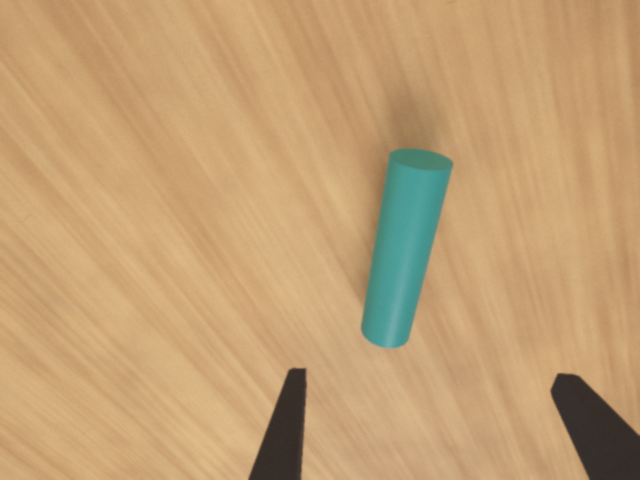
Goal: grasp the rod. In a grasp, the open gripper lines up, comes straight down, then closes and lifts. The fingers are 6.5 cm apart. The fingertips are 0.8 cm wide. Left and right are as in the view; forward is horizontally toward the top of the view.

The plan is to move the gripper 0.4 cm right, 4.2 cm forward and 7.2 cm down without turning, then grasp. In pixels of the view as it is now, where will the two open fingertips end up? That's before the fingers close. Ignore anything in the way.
[326, 141] and [506, 142]

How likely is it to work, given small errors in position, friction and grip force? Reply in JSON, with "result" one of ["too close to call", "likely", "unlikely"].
{"result": "too close to call"}

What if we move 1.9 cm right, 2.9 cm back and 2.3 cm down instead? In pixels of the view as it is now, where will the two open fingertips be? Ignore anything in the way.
[366, 382] and [554, 386]

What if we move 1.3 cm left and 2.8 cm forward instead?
[248, 292] and [531, 297]

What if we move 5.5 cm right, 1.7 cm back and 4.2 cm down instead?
[459, 320] and [636, 323]

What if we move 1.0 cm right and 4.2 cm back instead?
[340, 467] and [546, 472]

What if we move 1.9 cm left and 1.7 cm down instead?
[247, 329] and [462, 333]
